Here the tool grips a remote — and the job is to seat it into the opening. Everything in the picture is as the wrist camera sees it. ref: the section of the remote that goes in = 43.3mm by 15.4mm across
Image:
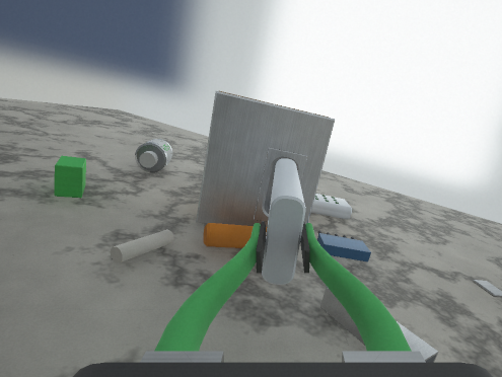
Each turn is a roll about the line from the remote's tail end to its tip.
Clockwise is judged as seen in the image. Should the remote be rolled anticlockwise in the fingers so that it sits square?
yes
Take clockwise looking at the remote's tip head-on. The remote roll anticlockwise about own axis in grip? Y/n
yes
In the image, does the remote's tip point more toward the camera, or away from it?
away
